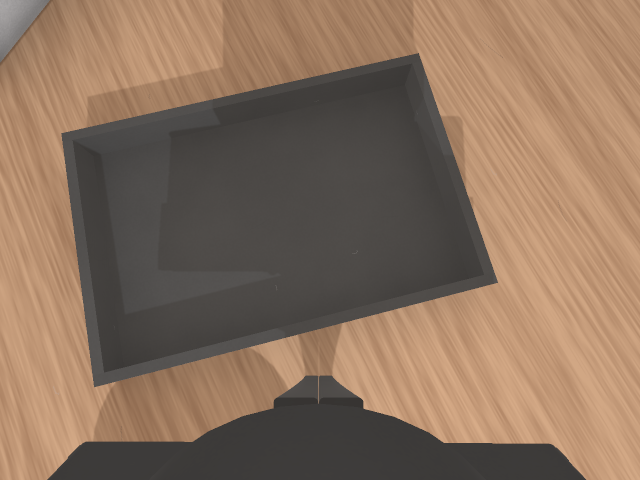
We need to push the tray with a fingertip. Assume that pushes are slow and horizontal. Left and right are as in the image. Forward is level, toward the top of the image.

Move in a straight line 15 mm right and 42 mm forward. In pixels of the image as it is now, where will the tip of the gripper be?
(355, 275)

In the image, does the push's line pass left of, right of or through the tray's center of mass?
Right of it

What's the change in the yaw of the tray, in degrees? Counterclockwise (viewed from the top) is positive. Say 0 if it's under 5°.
14

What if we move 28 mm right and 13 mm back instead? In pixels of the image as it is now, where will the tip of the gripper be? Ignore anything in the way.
(394, 423)
